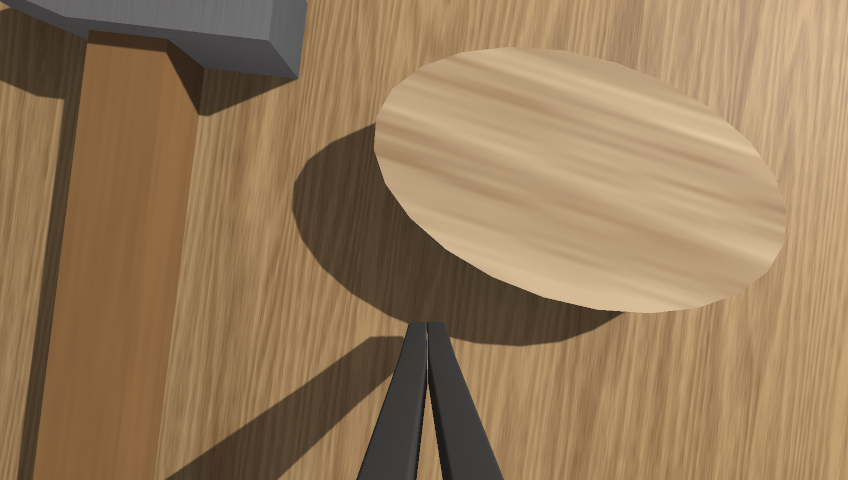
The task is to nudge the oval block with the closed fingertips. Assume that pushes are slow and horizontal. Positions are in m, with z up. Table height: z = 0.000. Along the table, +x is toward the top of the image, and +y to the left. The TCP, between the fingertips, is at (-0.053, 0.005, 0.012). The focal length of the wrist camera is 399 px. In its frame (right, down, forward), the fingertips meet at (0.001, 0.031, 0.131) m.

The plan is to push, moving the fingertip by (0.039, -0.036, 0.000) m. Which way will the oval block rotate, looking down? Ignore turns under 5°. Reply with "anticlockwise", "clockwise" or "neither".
neither

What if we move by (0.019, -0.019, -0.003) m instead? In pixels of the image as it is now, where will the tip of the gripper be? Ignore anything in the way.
(482, 276)

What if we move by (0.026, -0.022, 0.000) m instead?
(492, 255)
